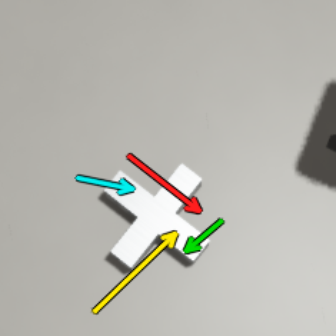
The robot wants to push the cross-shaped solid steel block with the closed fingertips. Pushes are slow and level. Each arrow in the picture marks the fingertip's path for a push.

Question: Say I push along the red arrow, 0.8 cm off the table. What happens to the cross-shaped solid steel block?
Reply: It slides, and turns clockwise by about 50° (seen from above).
